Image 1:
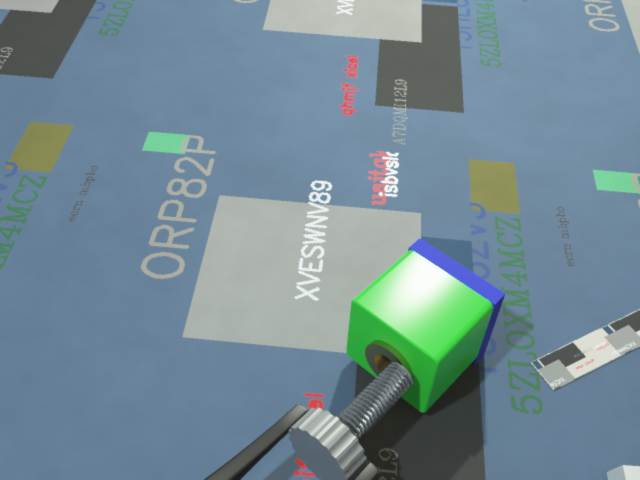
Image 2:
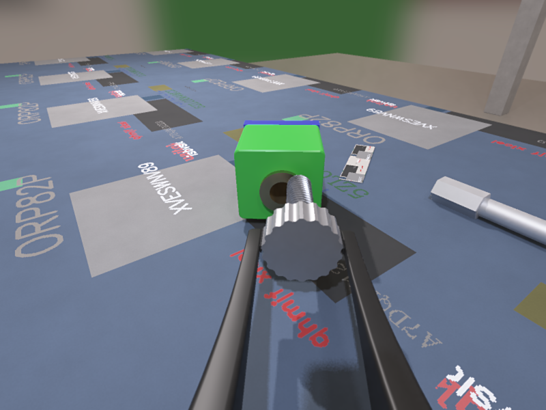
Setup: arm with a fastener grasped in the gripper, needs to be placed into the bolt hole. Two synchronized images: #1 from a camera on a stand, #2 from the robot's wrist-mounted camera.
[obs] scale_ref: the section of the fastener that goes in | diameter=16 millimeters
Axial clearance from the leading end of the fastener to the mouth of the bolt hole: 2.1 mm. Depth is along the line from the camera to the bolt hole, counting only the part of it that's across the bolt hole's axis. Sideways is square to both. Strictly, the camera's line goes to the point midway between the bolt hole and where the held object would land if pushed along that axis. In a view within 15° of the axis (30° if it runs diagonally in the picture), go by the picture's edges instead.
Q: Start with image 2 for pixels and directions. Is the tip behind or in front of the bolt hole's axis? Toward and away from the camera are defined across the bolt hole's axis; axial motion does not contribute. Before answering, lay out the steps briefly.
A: Image 2: tip at (299, 185), bolt hole at (282, 193)
Image 1: tip at (401, 373), bolt hole at (386, 366)
Let g be the gap along the axis, d the offset away from image 2's camera, and s the offset to the right in image 2
s ≈ 11.0 mm
In image 2 it looks -5.8 mm out along the axis: 0.5 g + 0.86 d - 0.05 s = -5.8
In image 1 it looks -3.2 mm out along the axis: 0.88 g + 0.45 d - 0.16 s = -3.2
Solving: g = 2.1 mm, d = -7.3 mm
Answer: In front
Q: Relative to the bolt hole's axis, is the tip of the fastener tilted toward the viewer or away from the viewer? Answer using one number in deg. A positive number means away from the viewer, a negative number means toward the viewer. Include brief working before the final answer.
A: If it were straight, the fastener would be seen about 29° from end-on
It's seen about 29° from end-on
Its back end leans 29 - 29 = 0°
Answer: 0
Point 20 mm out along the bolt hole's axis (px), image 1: (362, 390)
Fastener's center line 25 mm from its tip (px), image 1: (371, 404)
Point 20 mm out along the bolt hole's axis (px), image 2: (281, 209)
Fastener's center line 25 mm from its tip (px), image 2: (299, 205)
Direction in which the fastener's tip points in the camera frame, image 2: [0.05, -0.53, 0.84]
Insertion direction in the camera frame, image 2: [0.05, -0.53, 0.84]
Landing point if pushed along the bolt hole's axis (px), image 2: (299, 183)
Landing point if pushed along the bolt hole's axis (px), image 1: (404, 371)
